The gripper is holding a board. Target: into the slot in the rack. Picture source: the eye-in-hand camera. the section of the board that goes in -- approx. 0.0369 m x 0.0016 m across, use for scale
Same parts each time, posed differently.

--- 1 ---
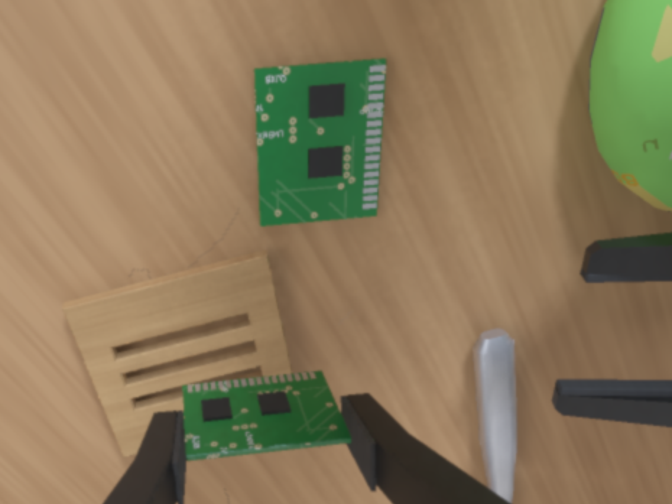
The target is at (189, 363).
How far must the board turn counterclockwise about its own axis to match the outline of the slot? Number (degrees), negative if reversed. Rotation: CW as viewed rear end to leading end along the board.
9
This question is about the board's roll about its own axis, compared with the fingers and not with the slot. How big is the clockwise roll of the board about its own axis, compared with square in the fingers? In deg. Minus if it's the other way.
0

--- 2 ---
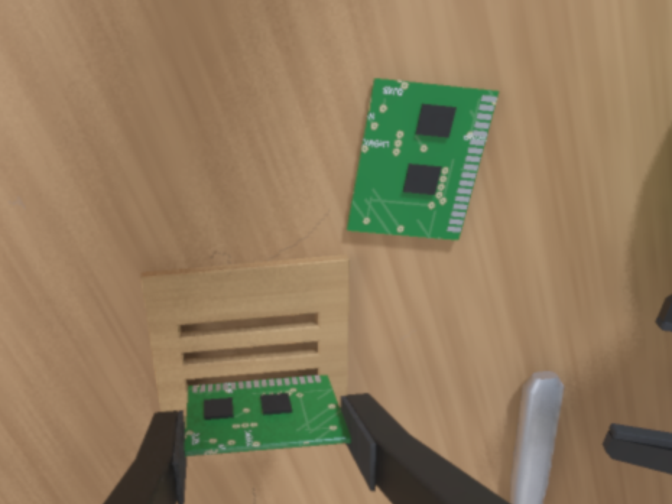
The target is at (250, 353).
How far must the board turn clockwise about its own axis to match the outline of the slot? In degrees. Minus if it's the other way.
0
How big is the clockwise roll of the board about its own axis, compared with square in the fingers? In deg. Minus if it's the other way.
0

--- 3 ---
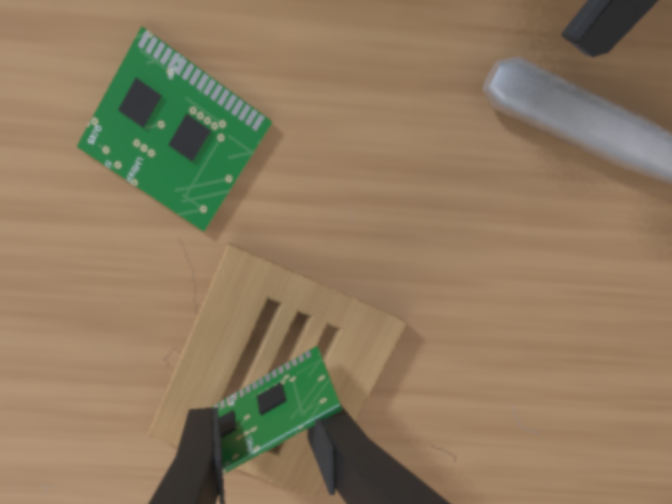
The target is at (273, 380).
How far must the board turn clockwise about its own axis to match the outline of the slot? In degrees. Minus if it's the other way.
-33
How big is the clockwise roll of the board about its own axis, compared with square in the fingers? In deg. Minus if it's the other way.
-28

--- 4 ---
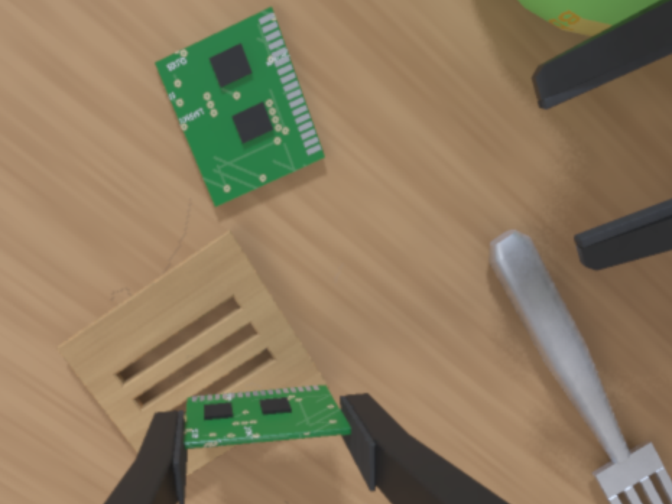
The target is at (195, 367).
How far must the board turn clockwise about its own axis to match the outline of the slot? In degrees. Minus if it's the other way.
-28
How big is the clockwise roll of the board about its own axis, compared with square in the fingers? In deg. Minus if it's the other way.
0

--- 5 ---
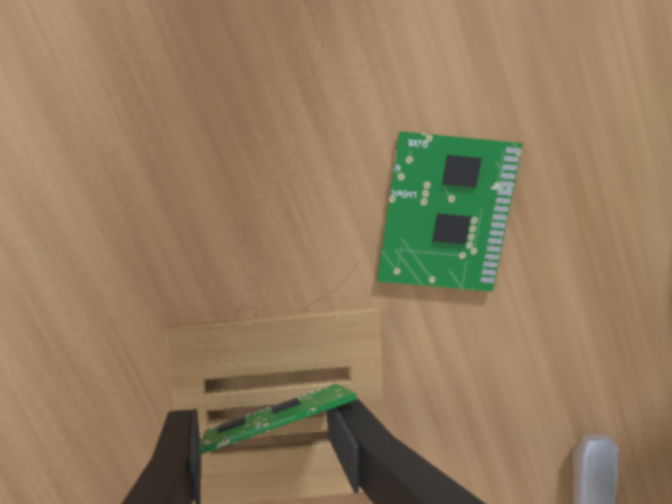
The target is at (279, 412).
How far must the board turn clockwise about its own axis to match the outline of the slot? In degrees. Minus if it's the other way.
15
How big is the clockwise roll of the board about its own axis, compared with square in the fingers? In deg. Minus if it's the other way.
-15

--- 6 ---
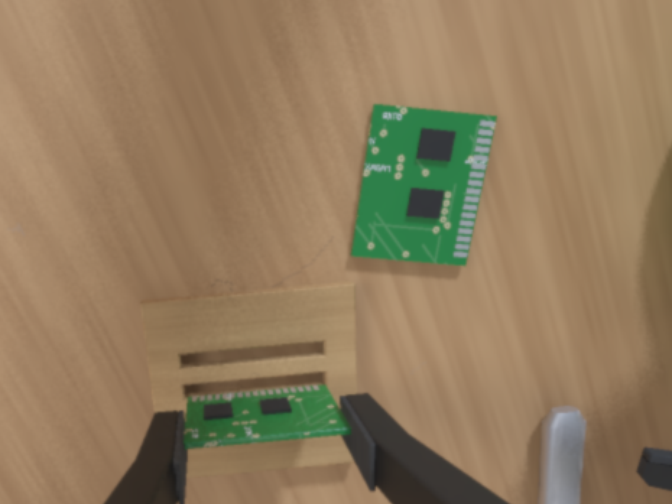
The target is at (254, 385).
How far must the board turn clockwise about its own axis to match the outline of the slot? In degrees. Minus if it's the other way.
0
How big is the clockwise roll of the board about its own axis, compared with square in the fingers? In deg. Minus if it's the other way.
0
